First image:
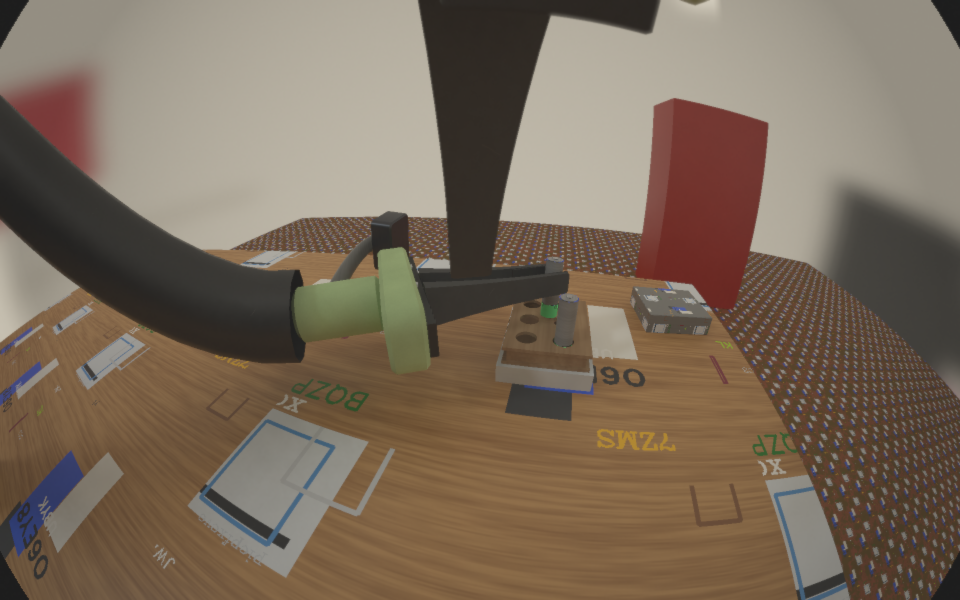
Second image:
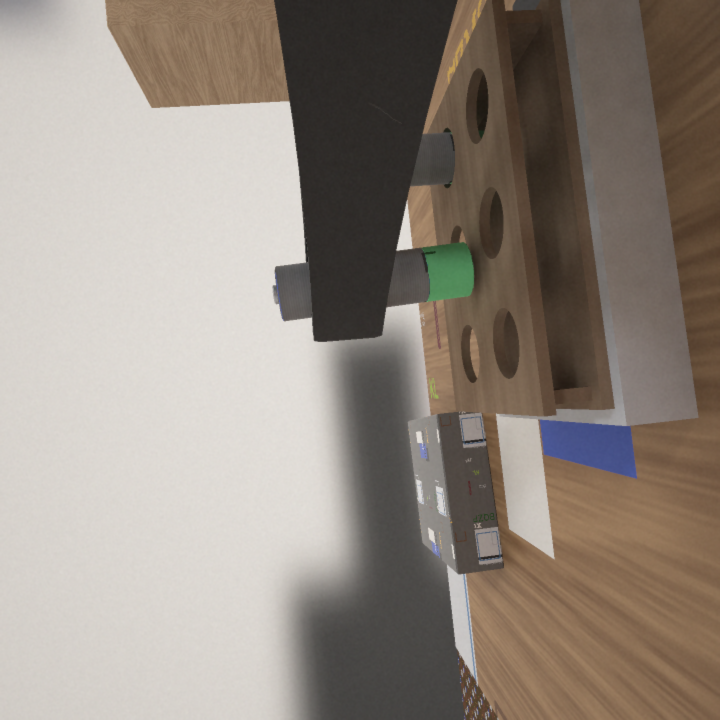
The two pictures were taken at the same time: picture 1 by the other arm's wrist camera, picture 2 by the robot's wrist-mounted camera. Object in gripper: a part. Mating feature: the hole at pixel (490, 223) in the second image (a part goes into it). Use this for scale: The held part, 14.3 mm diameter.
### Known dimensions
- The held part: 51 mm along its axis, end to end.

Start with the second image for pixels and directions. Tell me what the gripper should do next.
Tilt the part's rear end 3° toward the top of the picture, pivoting on its tip. Move the part 10.7 mm toward the top of the picture and 13.4 mm to the near side. Then push it straight in.

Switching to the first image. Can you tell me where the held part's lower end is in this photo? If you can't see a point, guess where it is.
(548, 314)

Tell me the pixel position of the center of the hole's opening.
(529, 319)

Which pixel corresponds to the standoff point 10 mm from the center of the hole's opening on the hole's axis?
(530, 308)

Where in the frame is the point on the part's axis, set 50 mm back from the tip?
(555, 259)

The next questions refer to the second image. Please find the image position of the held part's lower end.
(466, 269)

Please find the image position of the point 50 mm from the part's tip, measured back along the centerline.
(278, 294)

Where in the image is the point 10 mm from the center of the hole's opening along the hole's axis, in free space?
(449, 226)

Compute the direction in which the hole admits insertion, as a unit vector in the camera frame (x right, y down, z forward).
[0.99, -0.10, 0.10]

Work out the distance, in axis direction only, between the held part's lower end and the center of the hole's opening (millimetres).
2.2 mm

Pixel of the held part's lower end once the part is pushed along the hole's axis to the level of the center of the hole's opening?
(474, 268)

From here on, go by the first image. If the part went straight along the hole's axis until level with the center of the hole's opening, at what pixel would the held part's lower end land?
(548, 316)

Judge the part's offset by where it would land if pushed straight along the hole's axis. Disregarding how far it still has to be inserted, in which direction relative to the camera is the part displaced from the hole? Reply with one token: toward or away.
away

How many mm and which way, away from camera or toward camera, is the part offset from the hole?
6.9 mm away from the camera.
